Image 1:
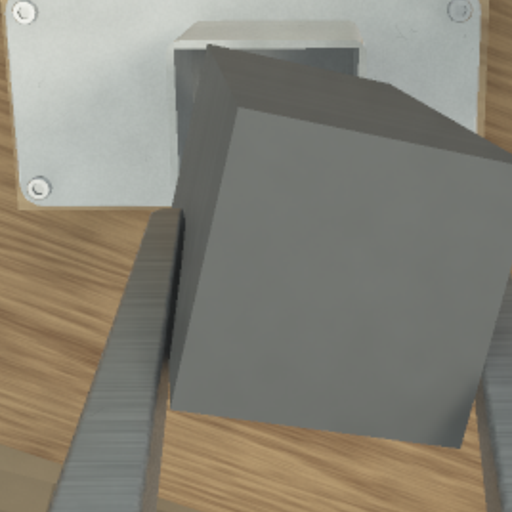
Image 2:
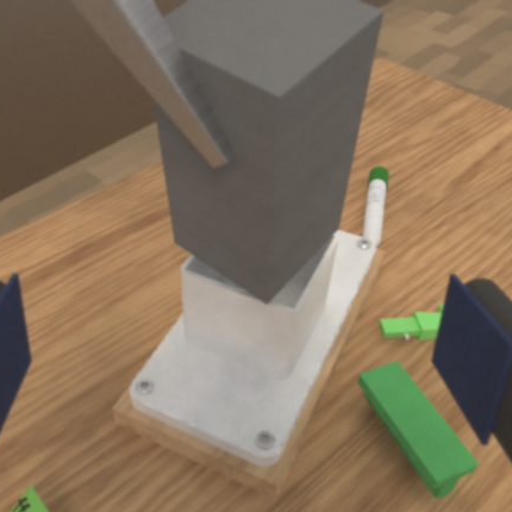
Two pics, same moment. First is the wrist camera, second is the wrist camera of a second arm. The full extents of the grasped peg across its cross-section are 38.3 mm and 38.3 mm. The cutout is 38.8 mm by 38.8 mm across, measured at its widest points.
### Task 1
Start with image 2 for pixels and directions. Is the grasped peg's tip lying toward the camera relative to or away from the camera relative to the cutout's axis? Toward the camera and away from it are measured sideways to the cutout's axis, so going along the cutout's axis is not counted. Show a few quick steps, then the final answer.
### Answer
Image 2: tip at (256, 236), cutout at (261, 252)
Image 1: tip at (279, 154), cutout at (267, 138)
Let g be the gap along the axis, d the offset away from image 2's camera, and s the offset to the right in image 2
s ≈ -2.1 mm
In image 2 it looks 5.2 mm out along the axis: 0.74 g + 0.67 d = 5.2
In image 1 it looks 3.0 mm across the axis (right is positive): -0.82 d - 0.57 s = 3.0
Solving: g = 9.0 mm, d = -2.2 mm
Answer: Toward
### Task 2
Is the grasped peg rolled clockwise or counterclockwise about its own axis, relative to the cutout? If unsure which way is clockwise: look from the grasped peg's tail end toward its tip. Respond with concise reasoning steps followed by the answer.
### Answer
Across its tip, its midline runs from (212, 208) to (304, 265)
Matched to the cutout, that would run from (204, 217) to (311, 255)
So it's rolled about 14° clockwise
Answer: Clockwise
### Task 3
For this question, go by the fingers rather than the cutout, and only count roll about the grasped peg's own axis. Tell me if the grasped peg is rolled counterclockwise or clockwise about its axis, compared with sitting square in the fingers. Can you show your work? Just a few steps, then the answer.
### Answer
Across its tip, its midline runs from (212, 208) to (304, 265)
Square in the fingers, that would run from (204, 217) to (311, 255)
So it's rolled about 14° clockwise
Answer: Clockwise
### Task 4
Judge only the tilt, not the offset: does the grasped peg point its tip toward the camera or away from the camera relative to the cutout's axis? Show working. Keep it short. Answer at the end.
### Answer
Tip at (256, 236)
50 mm back along its center line: (260, 112)
If it were straight, that would be at (266, 93)
The difference has a component of 16.2 px toward the camera
At about 1.87 px/mm, that's 16.2 / 1.87 = 8.7 mm
Its tail end leans asin(8.7 / 50) = 10° that way, so its tip points away from the camera
Answer: Away
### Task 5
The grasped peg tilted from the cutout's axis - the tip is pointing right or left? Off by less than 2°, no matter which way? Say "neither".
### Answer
neither
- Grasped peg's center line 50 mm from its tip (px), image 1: (321, 227)
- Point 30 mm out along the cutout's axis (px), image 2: (267, 179)
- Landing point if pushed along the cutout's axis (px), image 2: (255, 256)
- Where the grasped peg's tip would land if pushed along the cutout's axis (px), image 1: (280, 143)
